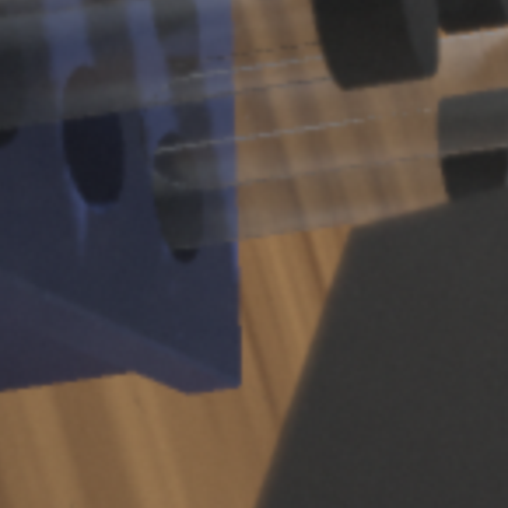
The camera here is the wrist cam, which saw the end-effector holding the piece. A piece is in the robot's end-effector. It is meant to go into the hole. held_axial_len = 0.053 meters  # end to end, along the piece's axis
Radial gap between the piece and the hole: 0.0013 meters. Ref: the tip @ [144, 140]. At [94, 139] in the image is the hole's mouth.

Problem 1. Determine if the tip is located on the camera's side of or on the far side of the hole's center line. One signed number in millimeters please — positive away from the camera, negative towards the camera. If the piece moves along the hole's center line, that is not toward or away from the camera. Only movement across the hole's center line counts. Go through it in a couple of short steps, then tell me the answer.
Tip at [144, 140], hole at [94, 139]
Gap along the axis ≈ 4.2 mm
Pushed straight in, it lands at [90, 148]
Its miss has a component of 5.2 px towards the camera
Scale that way ≈ 5.34 px/mm
Offset = 5.2 / 5.34 = 1.0 mm
Answer: -1.0

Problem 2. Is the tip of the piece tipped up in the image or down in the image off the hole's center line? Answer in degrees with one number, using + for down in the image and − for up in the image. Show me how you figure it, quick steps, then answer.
Tip at [144, 140]
20 mm back along its center line: [404, 102]
If it were straight, that would be at [404, 102]
The difference has a component of 0.5 px down in the image
At about 13.16 px/mm, that's 0.5 / 13.16 = 0.0 mm
Its tail end leans asin(0.0 / 20) = 0° that way
Answer: 0
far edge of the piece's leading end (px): [154, 138]
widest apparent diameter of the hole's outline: 149 px
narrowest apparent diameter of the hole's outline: 61 px
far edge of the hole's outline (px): [122, 135]
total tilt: 0 degrees
